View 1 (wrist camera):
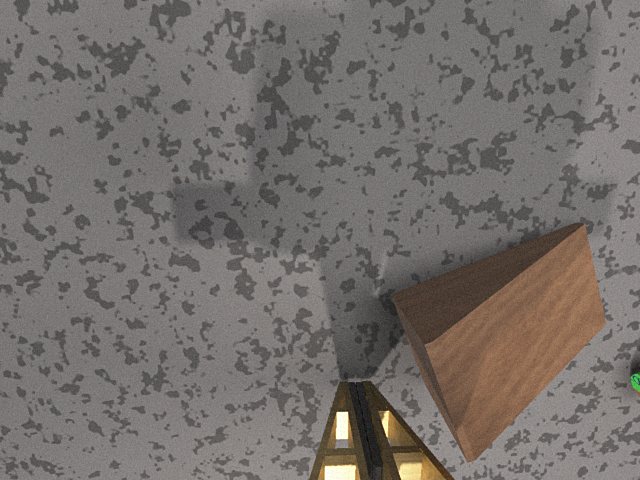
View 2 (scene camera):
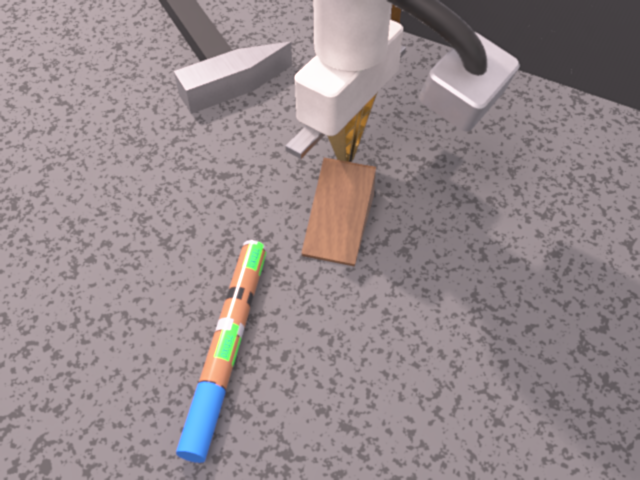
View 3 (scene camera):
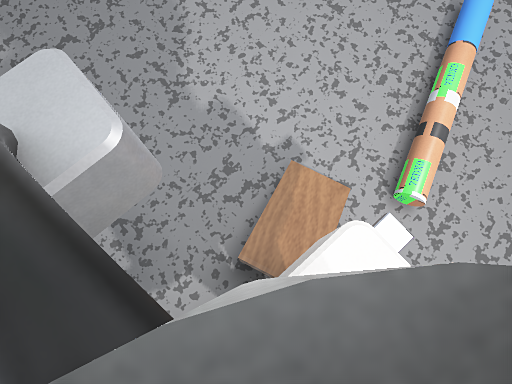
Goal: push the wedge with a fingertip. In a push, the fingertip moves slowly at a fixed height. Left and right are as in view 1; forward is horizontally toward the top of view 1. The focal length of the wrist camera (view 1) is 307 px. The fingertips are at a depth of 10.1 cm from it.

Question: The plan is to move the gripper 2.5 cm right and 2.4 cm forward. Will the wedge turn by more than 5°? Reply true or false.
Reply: true
